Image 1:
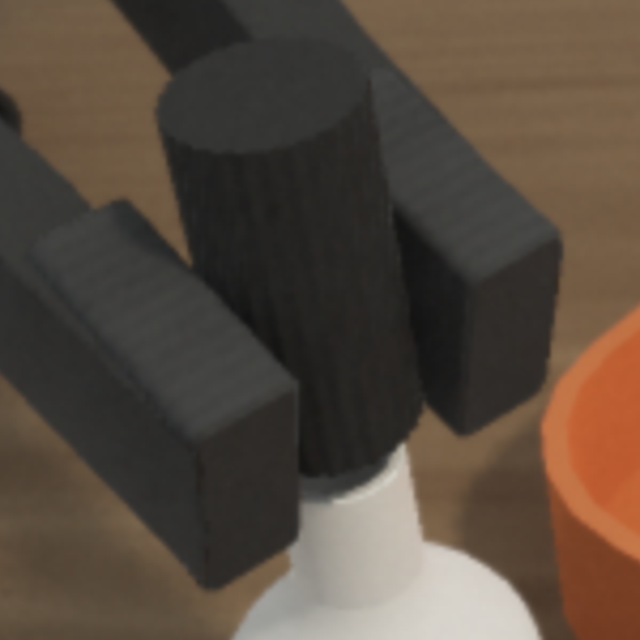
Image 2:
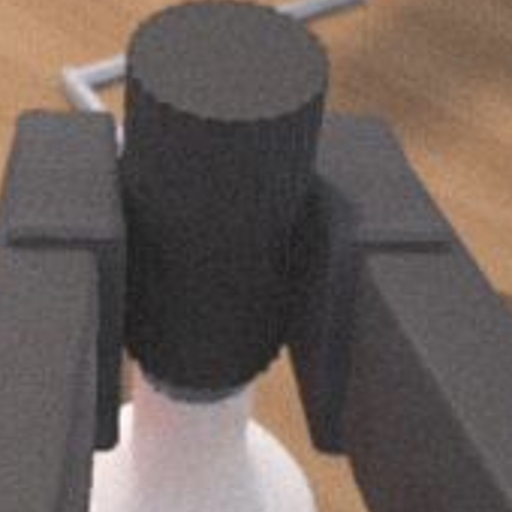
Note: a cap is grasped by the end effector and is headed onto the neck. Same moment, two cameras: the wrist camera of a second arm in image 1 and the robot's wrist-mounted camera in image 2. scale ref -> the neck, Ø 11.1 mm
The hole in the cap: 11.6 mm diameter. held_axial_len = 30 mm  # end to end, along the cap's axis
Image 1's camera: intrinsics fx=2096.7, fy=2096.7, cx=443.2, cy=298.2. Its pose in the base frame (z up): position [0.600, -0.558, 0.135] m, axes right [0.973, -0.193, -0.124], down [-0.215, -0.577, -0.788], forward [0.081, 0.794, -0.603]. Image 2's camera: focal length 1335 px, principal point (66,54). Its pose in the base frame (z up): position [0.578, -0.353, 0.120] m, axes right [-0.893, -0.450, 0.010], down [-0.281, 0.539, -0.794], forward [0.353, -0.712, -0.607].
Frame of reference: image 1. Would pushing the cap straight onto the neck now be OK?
Yes. It's lined up and straight, so push it straight on.
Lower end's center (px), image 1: (328,412)
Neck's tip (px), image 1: (336,455)
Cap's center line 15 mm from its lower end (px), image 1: (296,260)
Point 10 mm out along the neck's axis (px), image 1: (316,359)
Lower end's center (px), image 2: (199,321)
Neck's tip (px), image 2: (196,356)
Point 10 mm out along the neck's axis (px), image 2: (204,280)
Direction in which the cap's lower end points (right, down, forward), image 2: [-0.01, 0.79, 0.61]
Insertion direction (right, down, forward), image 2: [-0.01, 0.79, 0.61]
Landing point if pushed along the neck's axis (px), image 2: (196,355)
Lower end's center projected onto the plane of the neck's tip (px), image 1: (337,455)
